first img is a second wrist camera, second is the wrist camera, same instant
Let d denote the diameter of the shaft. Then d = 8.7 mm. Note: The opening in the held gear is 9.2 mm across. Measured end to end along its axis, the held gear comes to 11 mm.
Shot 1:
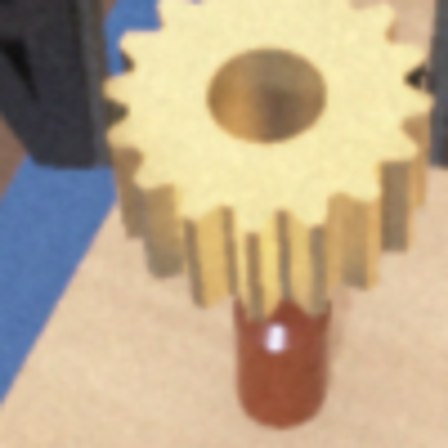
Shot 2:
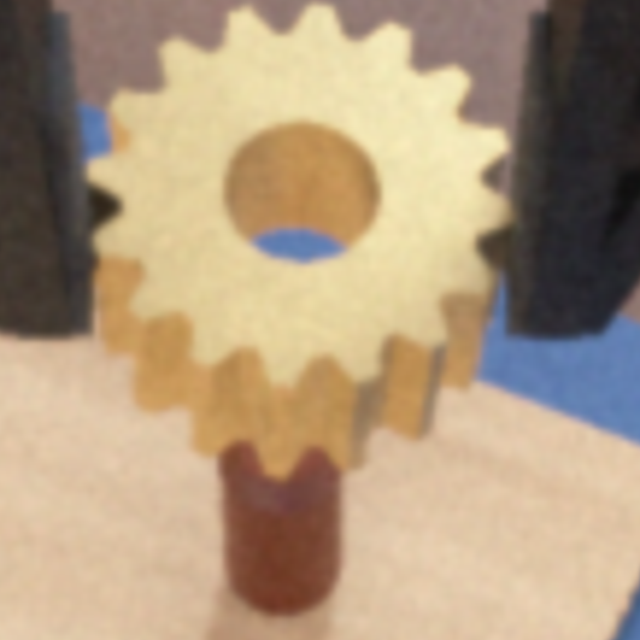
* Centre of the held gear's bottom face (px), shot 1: (272, 191)
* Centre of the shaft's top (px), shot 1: (282, 297)
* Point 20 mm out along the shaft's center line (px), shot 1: (284, 165)
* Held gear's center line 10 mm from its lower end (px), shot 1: (267, 108)
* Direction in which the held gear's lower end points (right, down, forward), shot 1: [0.04, 0.39, 0.92]
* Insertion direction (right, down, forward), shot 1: [0.00, 0.33, 0.94]
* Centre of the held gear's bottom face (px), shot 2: (294, 294)
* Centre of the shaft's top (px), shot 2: (281, 445)
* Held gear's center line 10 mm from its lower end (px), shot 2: (301, 205)
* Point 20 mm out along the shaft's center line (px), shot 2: (279, 273)
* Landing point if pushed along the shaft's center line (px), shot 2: (295, 439)
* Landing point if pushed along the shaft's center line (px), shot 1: (271, 302)

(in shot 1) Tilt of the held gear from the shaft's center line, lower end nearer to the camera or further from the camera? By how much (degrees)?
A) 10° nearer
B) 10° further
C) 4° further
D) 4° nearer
D
